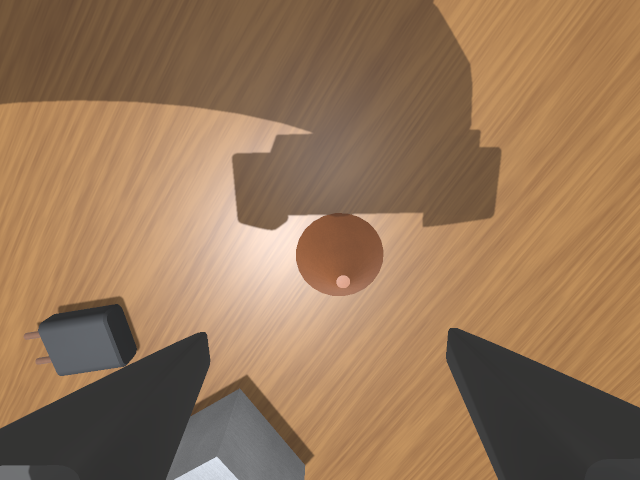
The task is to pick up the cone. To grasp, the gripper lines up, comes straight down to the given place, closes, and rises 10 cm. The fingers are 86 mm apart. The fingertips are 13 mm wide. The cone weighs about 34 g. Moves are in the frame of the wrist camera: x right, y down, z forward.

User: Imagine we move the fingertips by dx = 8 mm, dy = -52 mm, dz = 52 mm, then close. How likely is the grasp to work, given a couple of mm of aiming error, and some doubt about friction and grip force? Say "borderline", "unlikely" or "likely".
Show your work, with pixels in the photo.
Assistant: Open fingertips: [256, 215] and [424, 211]
Their height above the table: 32 mm
Way in: clear.
Between the pads: nothing. They close 19 mm to the side of it.
Answer: unlikely

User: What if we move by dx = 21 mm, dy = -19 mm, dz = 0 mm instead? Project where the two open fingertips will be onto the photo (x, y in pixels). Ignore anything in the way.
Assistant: [265, 293] and [504, 289]

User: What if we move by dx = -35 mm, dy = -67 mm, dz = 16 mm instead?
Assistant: [136, 171] and [346, 166]

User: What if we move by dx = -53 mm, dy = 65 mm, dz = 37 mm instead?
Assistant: [120, 461] and [303, 458]

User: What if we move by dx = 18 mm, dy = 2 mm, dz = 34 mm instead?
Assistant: [272, 328] and [460, 325]
